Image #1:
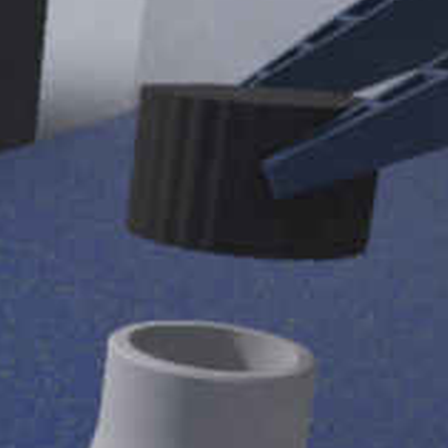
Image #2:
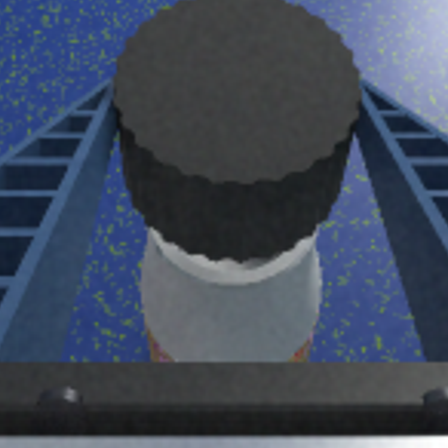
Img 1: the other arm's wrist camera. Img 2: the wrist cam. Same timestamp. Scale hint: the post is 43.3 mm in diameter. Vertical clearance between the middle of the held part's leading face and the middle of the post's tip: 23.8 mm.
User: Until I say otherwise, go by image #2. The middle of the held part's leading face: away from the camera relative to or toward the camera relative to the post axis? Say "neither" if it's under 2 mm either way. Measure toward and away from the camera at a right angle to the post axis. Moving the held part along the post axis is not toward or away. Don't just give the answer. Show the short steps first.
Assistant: Image #2: lower end at [232, 160], post at [232, 203]
Image #1: lower end at [243, 236], post at [212, 347]
Let g be the gap along the axis, d the offset away from image #2's camera, and s the offset to the right in image #2
s ≈ 0.0 mm
In image #2 it looks 9.2 mm out along the axis: 0.51 g + 0.86 d = 9.2
In image #1 it looks 23.3 mm out along the axis: 0.97 g - 0.09 d + 0.24 s = 23.3
Solving: g = 23.7 mm, d = -3.4 mm
So: toward

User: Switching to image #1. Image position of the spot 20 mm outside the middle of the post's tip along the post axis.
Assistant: [225, 254]

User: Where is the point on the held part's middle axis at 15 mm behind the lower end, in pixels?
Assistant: [253, 163]

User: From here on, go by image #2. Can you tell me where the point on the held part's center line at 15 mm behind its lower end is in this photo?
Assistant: [235, 119]

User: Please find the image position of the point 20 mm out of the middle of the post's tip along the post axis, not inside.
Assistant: [232, 157]

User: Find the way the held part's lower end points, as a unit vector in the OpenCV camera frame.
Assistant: [-0.02, 0.70, 0.72]

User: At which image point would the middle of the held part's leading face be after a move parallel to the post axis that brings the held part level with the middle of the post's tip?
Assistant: [231, 216]

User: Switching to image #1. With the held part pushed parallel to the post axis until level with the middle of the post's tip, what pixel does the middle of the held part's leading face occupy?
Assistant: [228, 347]

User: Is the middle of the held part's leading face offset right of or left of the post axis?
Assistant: right

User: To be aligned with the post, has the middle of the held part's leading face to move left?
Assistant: yes
